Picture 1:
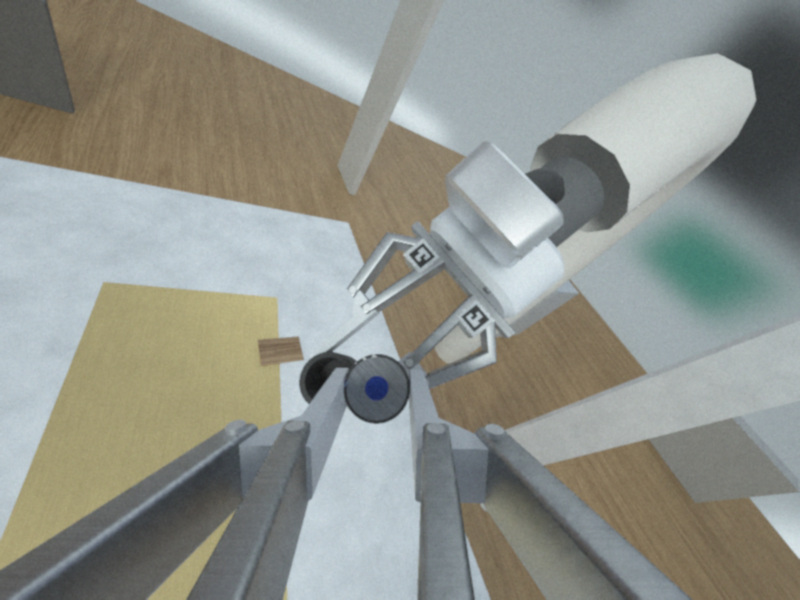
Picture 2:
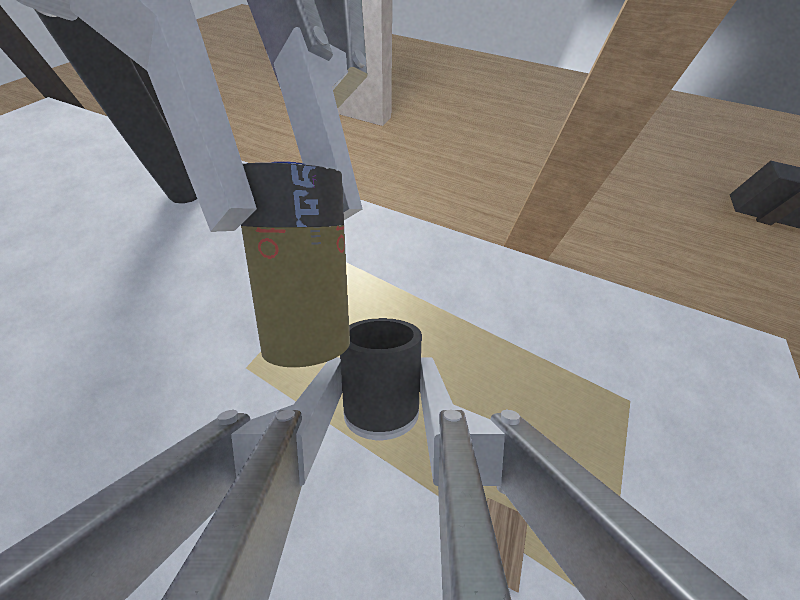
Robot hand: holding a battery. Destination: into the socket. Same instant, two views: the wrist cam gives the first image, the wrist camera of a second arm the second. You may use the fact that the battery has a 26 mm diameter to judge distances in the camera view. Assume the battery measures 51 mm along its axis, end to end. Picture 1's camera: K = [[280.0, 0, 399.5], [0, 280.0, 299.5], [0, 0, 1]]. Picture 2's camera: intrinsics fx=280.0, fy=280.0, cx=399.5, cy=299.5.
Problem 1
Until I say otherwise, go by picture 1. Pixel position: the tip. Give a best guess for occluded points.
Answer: (383,382)
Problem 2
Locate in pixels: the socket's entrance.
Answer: (327,380)
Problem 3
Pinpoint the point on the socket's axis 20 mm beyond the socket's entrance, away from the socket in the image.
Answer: (318,381)
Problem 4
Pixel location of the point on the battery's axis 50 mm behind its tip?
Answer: (376,387)
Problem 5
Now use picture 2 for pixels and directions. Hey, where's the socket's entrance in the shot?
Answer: (380,333)
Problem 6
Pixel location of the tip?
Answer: (307,345)
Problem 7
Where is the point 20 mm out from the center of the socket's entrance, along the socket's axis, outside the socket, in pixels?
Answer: (380,285)
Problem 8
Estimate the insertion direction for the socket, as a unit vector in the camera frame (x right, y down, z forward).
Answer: [-0.01, 0.95, 0.31]
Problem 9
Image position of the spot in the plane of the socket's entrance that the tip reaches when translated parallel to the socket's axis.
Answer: (309,366)
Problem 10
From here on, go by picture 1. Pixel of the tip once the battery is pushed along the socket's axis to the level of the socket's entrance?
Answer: (384,381)
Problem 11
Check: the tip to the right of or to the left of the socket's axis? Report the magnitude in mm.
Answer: right, 33.0 mm
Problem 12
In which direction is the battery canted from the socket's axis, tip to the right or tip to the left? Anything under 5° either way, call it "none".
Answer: none
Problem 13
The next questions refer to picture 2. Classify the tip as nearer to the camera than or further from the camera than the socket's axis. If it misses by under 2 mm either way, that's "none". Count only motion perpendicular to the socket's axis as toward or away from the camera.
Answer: nearer
